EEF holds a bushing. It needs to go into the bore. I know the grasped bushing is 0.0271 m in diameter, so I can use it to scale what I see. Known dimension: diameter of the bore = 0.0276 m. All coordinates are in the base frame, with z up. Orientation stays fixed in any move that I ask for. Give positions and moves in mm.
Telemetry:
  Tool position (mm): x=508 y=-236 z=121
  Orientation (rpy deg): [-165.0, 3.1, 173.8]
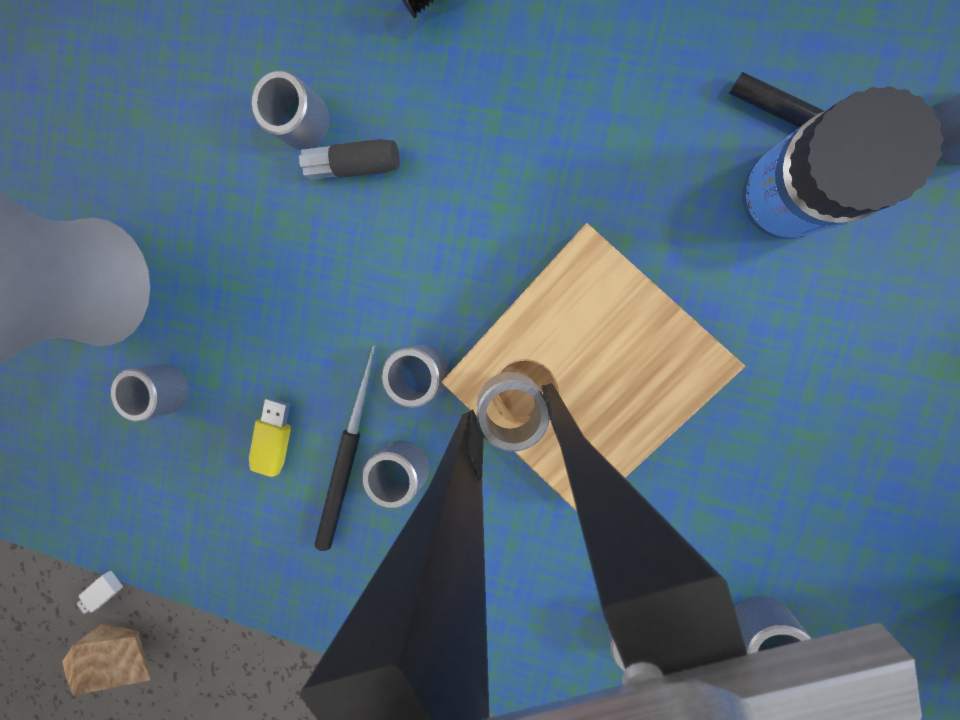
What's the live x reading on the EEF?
508 mm
